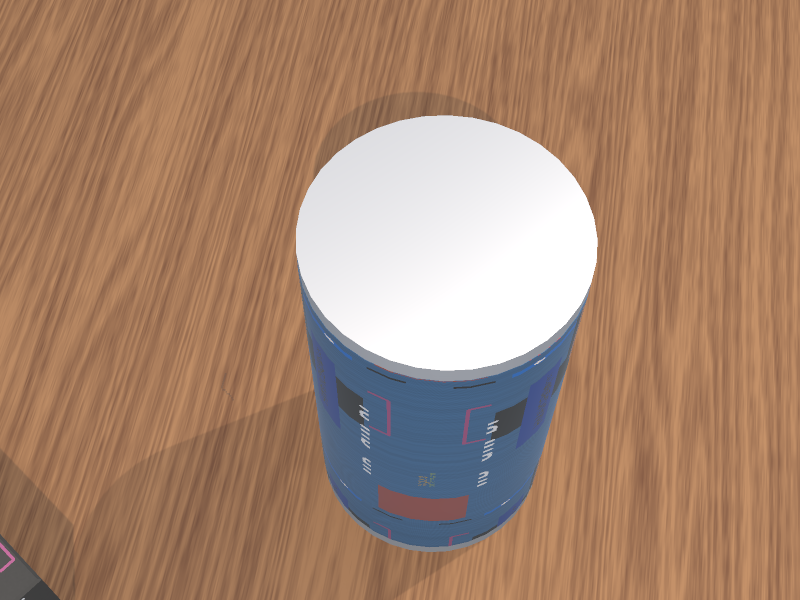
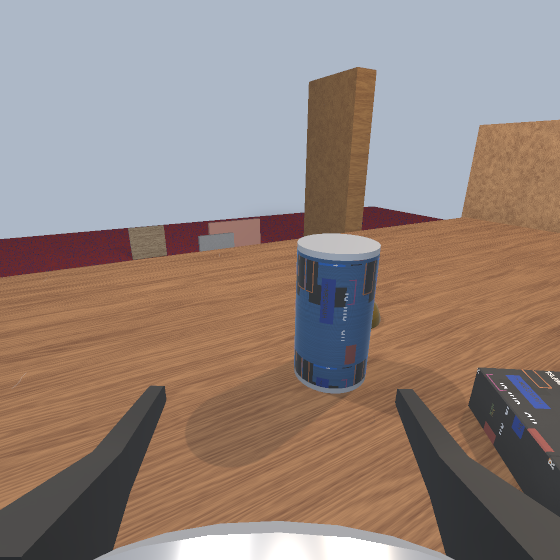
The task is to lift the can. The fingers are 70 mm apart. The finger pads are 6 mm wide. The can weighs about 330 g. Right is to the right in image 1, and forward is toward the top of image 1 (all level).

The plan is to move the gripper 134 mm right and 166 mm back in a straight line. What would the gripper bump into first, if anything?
The can
